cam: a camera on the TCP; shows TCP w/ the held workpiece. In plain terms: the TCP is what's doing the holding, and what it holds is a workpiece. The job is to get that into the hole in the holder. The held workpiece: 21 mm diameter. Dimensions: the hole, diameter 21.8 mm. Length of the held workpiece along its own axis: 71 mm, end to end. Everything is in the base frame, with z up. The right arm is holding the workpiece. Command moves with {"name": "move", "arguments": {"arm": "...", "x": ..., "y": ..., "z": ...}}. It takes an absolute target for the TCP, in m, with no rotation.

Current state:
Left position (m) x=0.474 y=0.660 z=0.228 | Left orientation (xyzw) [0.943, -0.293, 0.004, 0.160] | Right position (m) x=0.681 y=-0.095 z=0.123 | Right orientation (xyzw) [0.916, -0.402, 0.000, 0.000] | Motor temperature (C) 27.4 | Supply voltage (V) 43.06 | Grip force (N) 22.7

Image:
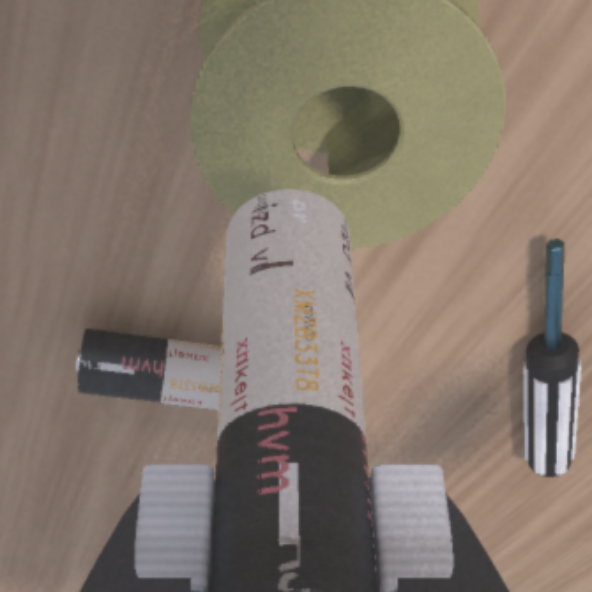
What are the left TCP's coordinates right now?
x=0.474 y=0.660 z=0.228
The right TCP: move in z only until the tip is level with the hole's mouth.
{"name": "move", "arguments": {"arm": "right", "x": 0.681, "y": -0.095, "z": 0.088}}
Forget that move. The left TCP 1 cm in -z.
{"name": "move", "arguments": {"arm": "left", "x": 0.474, "y": 0.660, "z": 0.218}}
